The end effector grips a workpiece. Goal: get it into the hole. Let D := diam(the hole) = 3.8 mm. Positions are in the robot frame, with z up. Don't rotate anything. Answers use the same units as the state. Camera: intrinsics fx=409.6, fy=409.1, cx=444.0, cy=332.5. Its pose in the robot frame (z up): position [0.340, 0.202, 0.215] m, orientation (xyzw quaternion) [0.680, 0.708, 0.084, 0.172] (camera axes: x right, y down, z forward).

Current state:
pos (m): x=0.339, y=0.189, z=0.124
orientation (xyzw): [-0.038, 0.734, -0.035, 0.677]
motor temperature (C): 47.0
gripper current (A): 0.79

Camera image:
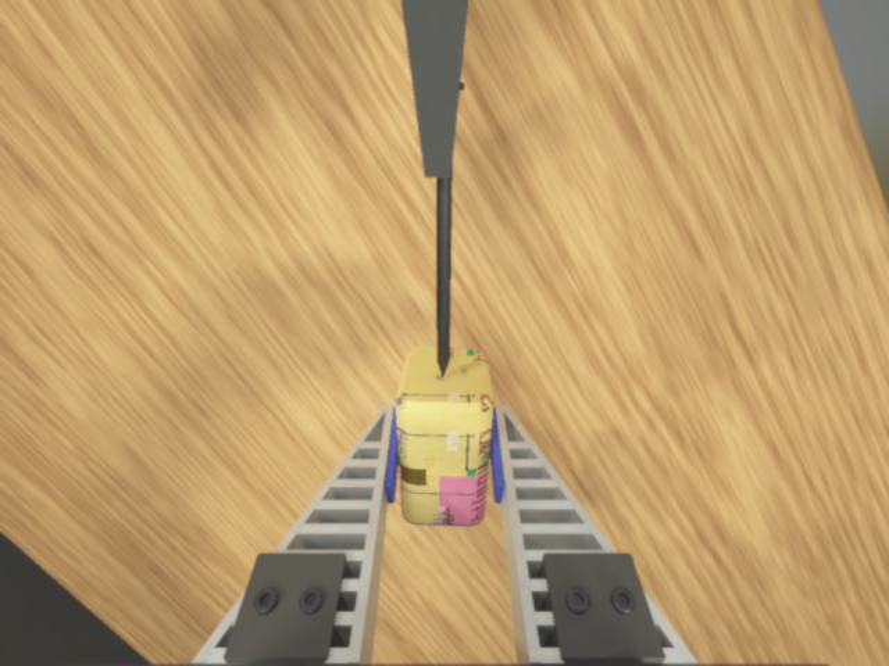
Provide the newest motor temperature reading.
47.0 C
